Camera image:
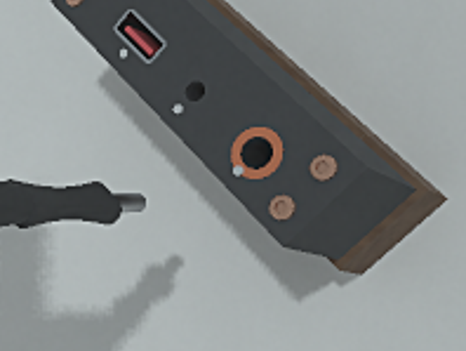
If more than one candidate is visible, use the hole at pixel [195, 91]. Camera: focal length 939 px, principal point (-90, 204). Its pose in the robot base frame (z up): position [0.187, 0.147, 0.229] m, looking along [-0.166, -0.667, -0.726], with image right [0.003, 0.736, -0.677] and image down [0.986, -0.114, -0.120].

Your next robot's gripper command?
Tilt the grasped fitting's back end 7 degrees up in the image and 4 degrees away from the camera, pivoting on its tip. Shift the grasped fitting 26.1 mm up in the image and 2.3 mm towards the camera. Then slide it straight in.
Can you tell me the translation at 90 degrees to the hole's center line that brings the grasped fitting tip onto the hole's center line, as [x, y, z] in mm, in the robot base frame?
[-22.5, 13.6, 0.0]
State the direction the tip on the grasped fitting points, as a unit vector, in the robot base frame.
[-0.13, -0.01, -0.99]
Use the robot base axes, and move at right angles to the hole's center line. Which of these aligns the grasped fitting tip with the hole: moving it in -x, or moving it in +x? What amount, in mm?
-x, 22.5 mm
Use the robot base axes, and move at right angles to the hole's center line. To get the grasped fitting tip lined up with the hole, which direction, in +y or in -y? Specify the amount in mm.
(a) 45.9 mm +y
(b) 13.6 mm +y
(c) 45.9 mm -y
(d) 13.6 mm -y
b
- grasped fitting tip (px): (138, 202)
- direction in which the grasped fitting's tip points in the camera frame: [0.67, -0.01, 0.75]
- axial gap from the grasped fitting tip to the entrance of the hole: 1.6 mm
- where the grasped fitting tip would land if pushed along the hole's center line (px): (141, 203)
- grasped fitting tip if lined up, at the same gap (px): (191, 89)
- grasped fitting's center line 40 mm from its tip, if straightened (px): (29, 176)
